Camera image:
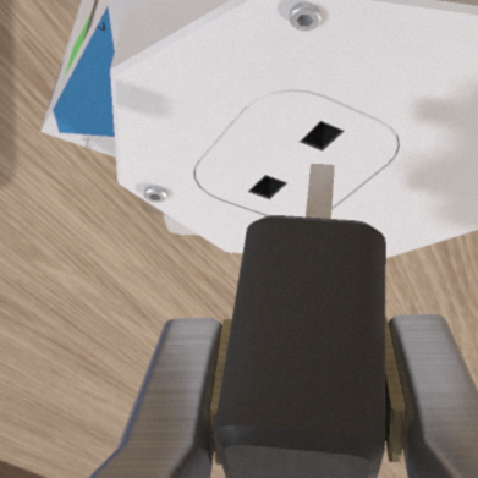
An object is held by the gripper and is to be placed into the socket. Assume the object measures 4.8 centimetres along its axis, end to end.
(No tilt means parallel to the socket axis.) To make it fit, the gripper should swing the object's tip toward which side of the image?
Left

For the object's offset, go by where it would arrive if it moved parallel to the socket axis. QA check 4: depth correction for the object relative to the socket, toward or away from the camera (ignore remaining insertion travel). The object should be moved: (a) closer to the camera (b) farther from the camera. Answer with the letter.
b

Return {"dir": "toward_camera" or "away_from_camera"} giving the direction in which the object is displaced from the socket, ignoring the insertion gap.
{"dir": "toward_camera"}

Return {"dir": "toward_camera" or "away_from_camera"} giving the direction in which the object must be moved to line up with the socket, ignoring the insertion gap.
{"dir": "away_from_camera"}

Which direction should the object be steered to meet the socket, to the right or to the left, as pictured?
It should be steered to the left.

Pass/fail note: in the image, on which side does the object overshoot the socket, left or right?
Right

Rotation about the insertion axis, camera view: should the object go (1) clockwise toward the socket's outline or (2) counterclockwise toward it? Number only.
1

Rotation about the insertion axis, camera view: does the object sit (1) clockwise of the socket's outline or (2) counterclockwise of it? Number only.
2

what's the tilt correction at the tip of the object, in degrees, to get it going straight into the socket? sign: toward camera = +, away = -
+3°

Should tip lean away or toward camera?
toward

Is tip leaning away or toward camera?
away
